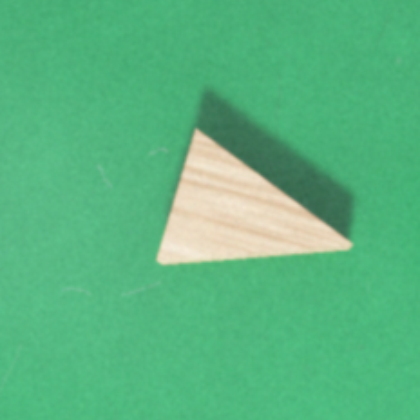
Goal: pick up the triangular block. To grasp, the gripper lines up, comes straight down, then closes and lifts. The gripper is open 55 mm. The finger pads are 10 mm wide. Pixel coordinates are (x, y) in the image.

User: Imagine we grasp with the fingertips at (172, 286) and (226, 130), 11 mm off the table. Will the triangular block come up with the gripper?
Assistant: Yes
